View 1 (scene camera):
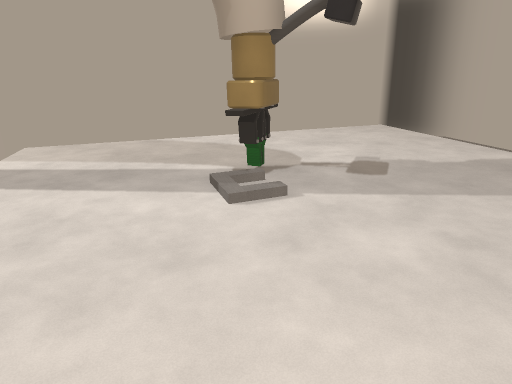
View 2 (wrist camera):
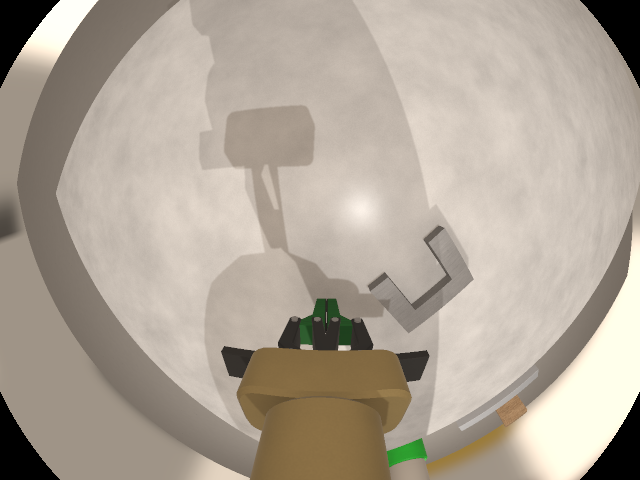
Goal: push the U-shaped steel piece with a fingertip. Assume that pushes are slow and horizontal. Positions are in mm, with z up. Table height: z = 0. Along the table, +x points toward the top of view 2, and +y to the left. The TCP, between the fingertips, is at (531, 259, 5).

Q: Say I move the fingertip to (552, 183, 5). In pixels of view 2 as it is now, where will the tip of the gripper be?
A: (418, 283)

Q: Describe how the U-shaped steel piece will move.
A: It slides, and turns clockwise by about 20° (seen from above).

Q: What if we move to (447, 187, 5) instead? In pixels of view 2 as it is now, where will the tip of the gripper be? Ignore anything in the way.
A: (393, 371)

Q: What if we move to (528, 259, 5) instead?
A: (326, 310)
